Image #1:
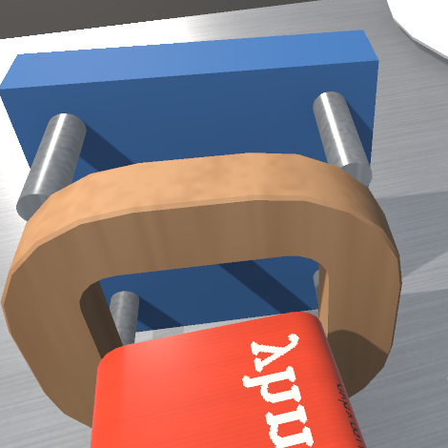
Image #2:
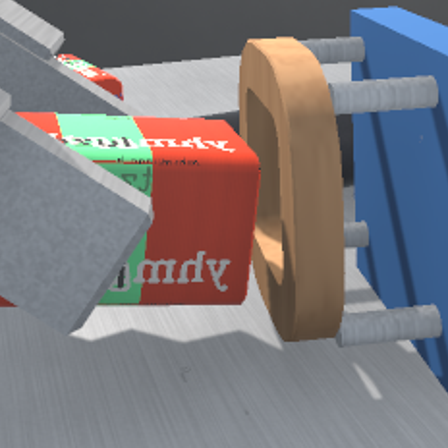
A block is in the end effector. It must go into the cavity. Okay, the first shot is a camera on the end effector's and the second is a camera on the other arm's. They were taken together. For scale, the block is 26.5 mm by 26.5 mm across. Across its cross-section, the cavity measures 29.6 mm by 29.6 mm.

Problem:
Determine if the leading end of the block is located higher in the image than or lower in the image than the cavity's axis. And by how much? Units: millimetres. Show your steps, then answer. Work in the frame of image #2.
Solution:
Tip at (233, 207), cavity at (263, 180)
Gap along the axis ≈ 5.6 mm
Pushed straight in, it lands at (263, 204)
Its miss has a component of 24.3 px down in the image
Scale that way ≈ 5.72 px/mm
Offset = 24.3 / 5.72 = 4.2 mm
Answer: lower, 4.2 mm
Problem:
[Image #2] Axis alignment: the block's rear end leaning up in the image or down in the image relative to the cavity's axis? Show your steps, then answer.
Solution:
Tip at (233, 207)
10 mm back along its center line: (178, 206)
If it were straight, that would be at (177, 212)
The difference has a component of 5.7 px up in the image
At about 5.81 px/mm, that's 5.7 / 5.81 = 1.0 mm
Its rear end leans asin(1.0 / 10) = 6° that way, so its tip points down in the image
Answer: up
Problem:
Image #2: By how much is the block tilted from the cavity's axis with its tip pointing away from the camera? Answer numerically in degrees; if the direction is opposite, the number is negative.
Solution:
9
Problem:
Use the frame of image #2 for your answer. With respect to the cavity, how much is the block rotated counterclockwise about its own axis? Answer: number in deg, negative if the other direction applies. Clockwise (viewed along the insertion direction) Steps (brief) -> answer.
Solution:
Across its tip, its midline runs from (225, 275) to (240, 138)
Matched to the cavity, that would run from (225, 275) to (240, 137)
So it's rolled about 1° clockwise
Answer: -1
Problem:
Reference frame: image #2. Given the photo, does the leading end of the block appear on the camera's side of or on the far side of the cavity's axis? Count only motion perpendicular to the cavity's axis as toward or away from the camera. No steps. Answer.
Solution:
far side
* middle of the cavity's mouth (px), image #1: (216, 340)
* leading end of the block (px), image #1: (221, 399)
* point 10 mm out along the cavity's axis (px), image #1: (217, 415)
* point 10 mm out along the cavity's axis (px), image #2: (207, 185)
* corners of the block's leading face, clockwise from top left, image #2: (222, 118), (262, 161), (245, 309), (208, 246)
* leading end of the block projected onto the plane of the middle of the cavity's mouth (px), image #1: (220, 359)
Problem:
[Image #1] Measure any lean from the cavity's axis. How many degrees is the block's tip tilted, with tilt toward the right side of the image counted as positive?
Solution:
-5°
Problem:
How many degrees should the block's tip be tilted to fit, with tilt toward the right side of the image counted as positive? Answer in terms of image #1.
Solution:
5°
